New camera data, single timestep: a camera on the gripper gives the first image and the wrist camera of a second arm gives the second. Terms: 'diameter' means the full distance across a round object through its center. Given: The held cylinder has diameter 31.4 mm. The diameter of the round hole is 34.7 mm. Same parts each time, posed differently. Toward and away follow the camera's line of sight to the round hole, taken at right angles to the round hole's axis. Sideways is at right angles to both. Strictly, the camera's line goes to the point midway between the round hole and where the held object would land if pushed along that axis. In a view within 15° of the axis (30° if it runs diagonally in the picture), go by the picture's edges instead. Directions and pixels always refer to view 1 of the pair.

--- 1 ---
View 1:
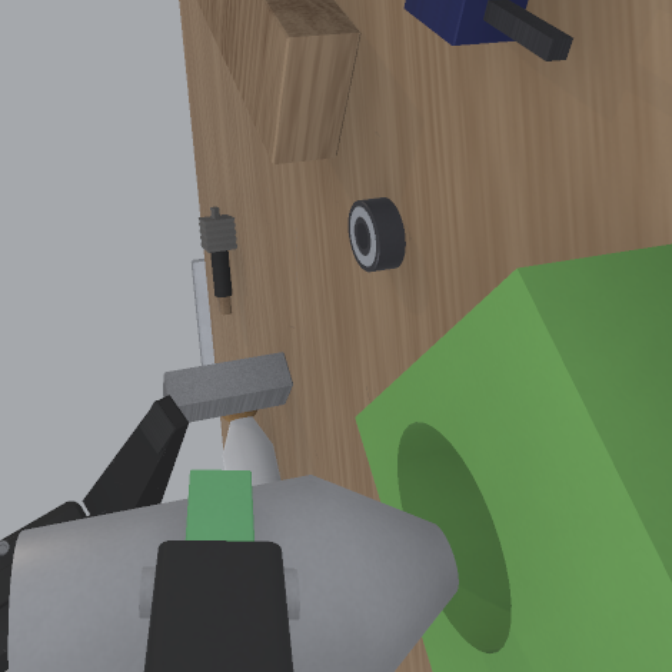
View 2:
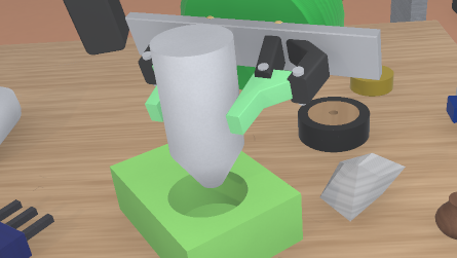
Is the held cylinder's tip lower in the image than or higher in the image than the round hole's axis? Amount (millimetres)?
lower, 3.7 mm
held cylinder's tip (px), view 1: (442, 557)
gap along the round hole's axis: 3.1 mm

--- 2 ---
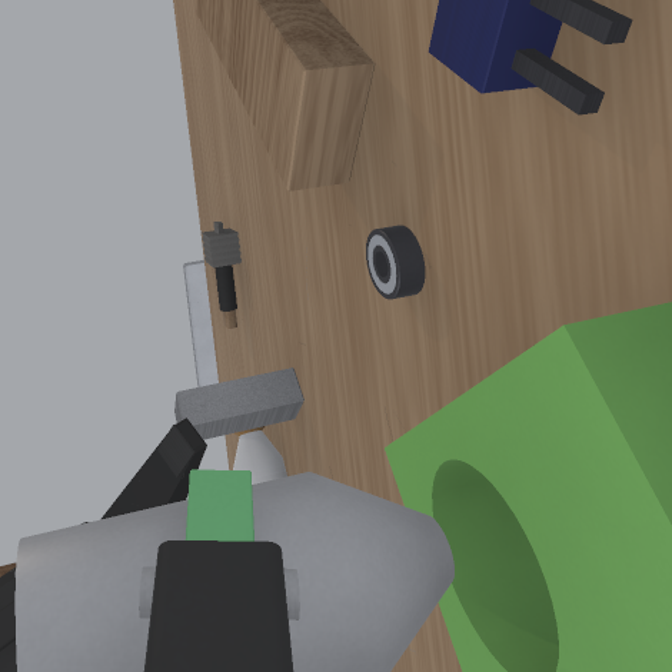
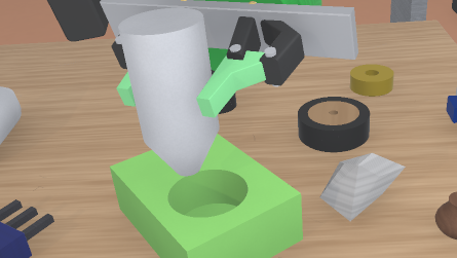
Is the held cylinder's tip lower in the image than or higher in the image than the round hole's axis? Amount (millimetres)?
higher, 4.3 mm
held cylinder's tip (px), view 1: (436, 548)
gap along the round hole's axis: 10.5 mm
